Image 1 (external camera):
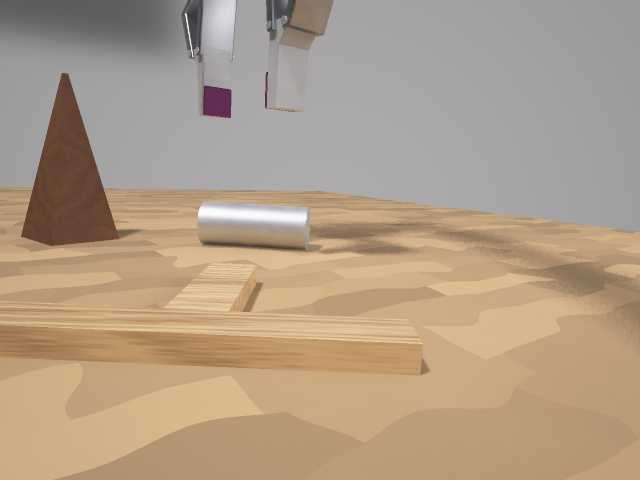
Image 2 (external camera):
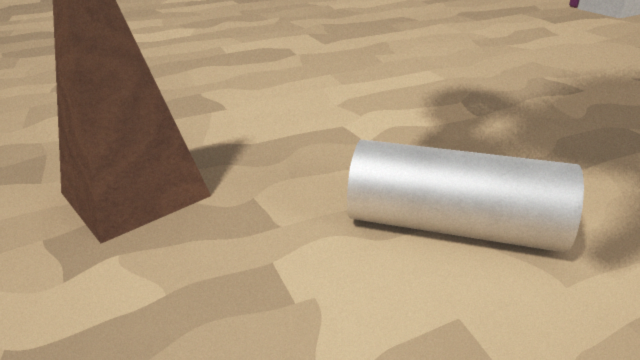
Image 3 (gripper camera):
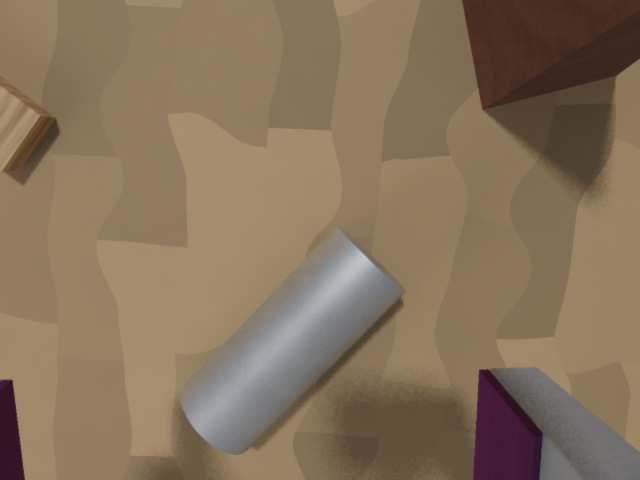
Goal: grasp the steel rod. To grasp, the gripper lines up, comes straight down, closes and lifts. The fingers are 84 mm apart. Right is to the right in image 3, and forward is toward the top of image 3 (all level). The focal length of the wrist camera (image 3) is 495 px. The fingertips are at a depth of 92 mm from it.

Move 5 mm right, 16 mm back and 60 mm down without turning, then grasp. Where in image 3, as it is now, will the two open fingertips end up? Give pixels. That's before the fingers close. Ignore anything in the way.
[150, 373] and [420, 367]

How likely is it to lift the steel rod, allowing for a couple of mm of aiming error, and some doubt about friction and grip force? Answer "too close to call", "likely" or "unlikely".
unlikely

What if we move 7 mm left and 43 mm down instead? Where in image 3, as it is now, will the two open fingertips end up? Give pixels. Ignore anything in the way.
[83, 346] and [396, 340]

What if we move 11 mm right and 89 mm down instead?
[190, 296] and [422, 292]

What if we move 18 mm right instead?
[122, 434] and [570, 422]

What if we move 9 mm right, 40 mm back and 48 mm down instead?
[157, 467] and [440, 459]
